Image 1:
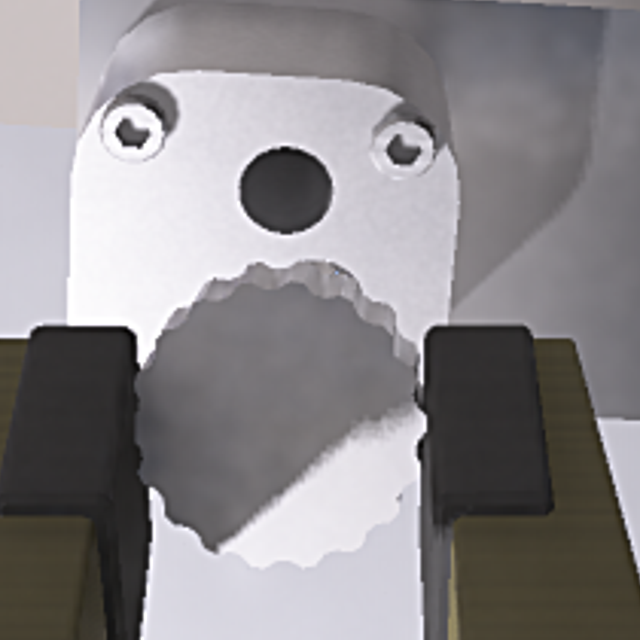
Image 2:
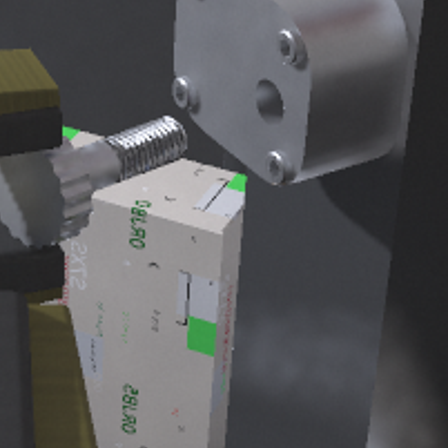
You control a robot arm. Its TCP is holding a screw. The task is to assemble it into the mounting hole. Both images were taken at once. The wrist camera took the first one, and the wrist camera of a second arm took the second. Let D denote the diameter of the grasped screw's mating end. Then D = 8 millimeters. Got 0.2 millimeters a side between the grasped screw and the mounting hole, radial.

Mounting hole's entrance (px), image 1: [285, 190]
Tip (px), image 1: [317, 305]
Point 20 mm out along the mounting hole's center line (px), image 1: [278, 287]
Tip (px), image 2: [172, 138]
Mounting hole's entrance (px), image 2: [269, 102]
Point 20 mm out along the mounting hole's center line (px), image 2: [171, 129]
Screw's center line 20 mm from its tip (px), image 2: [86, 169]
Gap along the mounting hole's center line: 18.4 mm
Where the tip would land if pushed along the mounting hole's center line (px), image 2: [261, 113]
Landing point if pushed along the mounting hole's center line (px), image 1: [319, 214]
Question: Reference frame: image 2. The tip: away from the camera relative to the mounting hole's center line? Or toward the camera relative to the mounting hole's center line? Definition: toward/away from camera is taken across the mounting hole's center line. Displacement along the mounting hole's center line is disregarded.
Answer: Away
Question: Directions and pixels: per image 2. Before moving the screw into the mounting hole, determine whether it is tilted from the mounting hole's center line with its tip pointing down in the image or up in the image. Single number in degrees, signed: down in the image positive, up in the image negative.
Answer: -3.4
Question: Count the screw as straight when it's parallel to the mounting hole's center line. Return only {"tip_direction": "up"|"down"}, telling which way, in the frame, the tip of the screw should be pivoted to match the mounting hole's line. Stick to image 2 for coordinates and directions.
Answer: {"tip_direction": "down"}
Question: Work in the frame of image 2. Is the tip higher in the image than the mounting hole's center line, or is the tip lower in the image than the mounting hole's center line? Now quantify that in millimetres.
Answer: 1.4 mm lower
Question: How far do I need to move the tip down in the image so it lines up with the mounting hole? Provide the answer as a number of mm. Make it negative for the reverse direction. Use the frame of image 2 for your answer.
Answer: -1.4
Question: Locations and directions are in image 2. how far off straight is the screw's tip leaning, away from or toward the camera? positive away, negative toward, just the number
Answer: +12.7°
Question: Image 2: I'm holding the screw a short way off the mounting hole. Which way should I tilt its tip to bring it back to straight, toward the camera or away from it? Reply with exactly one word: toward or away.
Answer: toward
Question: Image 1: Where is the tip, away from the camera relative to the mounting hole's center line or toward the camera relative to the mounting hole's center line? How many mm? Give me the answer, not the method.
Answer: 2.2 mm away
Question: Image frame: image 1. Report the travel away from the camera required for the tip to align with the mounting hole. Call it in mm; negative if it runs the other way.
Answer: -2.2
